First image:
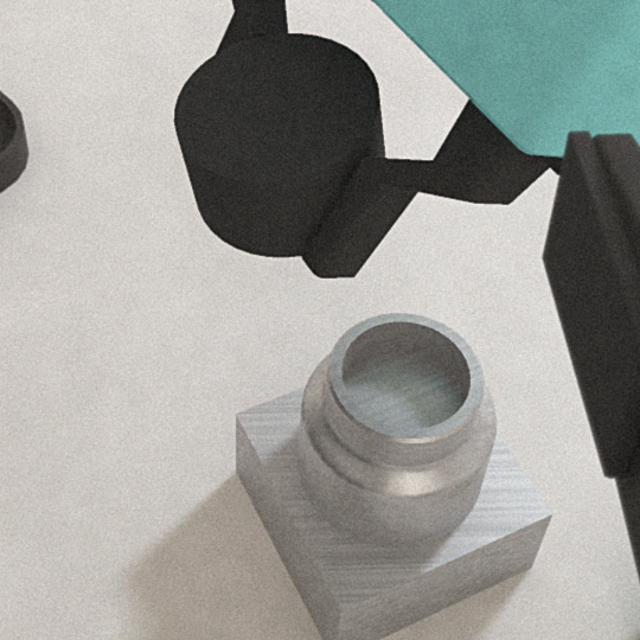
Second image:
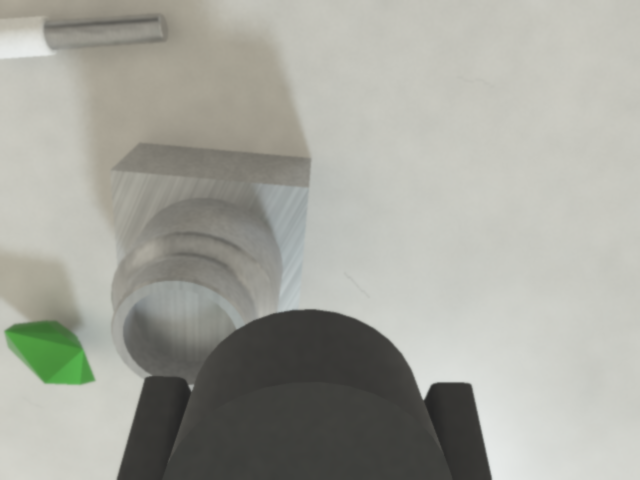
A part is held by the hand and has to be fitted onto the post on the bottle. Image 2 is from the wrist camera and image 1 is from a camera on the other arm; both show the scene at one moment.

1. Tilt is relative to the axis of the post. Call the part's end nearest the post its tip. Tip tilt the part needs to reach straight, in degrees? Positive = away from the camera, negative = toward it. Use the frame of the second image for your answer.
-10°
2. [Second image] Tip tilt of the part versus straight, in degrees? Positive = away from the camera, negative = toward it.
+10°
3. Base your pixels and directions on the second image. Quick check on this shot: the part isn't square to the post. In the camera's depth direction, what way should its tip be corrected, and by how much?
Toward the camera, 10°
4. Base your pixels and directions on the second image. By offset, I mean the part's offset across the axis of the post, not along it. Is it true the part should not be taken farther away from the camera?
No
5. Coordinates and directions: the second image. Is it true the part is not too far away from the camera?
Yes
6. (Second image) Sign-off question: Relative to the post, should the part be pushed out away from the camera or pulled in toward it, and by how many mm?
Out away from the camera, 19.5 mm
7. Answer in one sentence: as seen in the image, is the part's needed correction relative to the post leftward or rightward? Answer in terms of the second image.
Its needed correction is leftward.
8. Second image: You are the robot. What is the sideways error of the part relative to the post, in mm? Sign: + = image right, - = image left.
+28.9 mm
